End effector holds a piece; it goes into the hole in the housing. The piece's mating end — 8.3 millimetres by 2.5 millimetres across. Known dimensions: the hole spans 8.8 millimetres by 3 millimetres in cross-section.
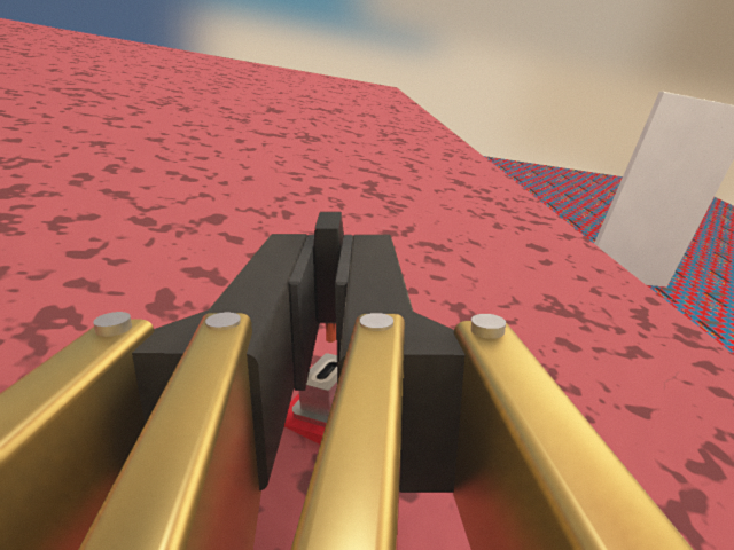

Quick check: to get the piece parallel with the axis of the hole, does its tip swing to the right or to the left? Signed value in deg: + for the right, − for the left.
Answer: +1
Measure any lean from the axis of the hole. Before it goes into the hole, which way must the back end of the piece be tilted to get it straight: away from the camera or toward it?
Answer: The back end must be tilted 3° away from the camera.
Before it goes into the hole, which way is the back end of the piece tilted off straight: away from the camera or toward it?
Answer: The back end is tilted 3° toward the camera.
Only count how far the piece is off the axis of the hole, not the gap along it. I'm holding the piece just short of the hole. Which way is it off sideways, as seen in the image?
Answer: Right.
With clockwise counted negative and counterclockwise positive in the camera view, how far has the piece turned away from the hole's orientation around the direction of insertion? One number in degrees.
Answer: +24°
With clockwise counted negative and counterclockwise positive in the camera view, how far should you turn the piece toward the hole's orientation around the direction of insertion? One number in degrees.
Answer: -24°
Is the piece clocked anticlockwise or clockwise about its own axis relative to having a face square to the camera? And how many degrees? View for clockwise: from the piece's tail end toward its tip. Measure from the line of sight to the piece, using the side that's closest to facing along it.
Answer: Clockwise, 5 deg
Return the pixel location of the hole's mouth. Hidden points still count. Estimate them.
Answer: (327, 370)
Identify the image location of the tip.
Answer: (331, 334)
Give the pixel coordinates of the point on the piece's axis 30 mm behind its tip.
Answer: (328, 219)
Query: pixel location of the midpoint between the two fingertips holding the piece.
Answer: (331, 279)
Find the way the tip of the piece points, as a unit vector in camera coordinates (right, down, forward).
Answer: [-0.01, 0.91, 0.42]
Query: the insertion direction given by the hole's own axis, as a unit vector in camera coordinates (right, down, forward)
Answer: [0.02, 0.93, 0.38]
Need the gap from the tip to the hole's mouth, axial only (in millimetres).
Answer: 9.7 mm
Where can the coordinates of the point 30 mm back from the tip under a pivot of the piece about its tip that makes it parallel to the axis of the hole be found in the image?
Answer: (325, 217)
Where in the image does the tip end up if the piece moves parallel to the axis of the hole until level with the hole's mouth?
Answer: (333, 367)
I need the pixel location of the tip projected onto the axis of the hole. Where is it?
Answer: (325, 337)
